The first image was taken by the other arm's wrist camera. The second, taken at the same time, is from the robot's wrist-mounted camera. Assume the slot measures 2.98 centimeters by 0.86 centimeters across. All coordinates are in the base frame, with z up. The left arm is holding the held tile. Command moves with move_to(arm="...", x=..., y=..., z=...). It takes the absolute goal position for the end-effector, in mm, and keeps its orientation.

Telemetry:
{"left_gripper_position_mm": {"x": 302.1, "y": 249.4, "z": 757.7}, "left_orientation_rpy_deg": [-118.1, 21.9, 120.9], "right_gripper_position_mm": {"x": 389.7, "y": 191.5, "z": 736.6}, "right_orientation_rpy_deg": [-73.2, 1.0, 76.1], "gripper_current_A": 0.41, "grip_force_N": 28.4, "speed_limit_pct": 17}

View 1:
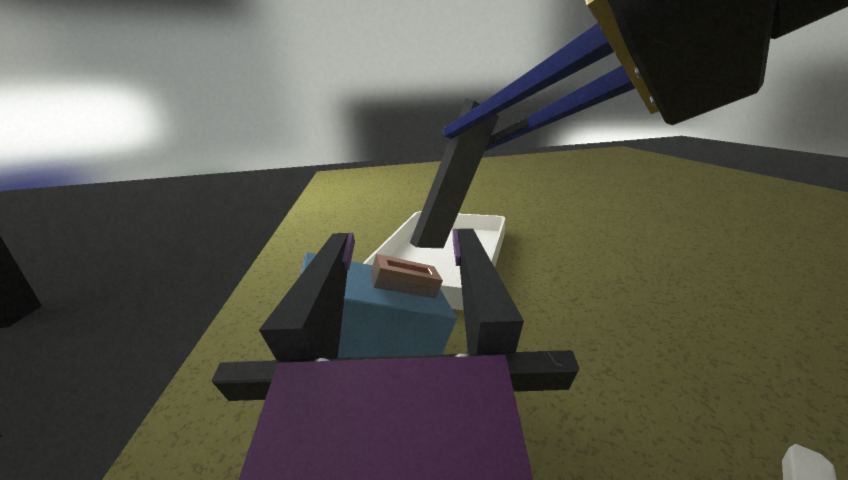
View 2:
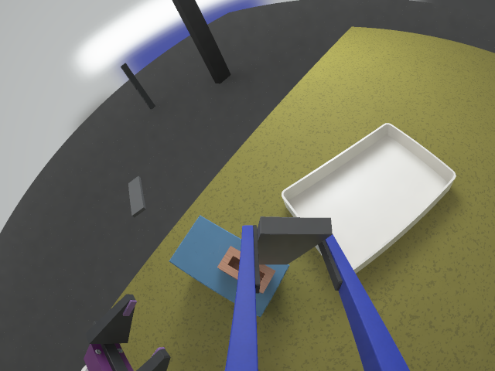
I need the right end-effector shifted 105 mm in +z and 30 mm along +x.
move_to(arm="right", x=419.7, y=191.5, z=841.6)
